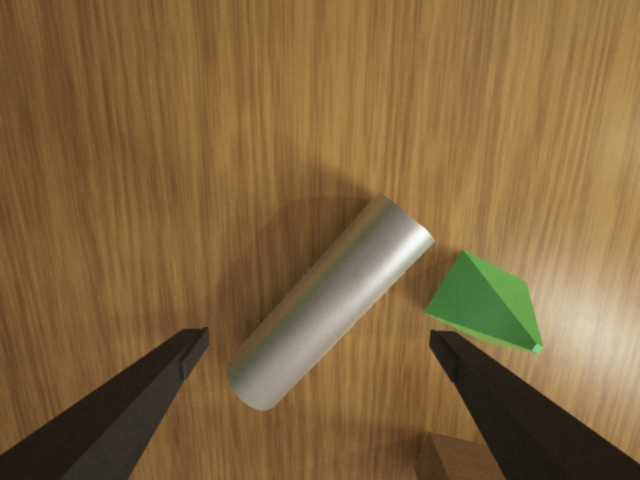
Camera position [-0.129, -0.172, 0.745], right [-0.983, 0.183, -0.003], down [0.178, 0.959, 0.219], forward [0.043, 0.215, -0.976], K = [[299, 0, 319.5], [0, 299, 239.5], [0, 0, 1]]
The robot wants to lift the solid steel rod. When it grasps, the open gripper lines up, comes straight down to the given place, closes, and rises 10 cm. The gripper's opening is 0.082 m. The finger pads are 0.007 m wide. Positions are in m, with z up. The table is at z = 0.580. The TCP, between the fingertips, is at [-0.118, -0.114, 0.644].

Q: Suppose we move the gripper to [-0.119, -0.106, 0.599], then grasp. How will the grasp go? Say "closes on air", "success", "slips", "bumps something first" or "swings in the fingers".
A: slips
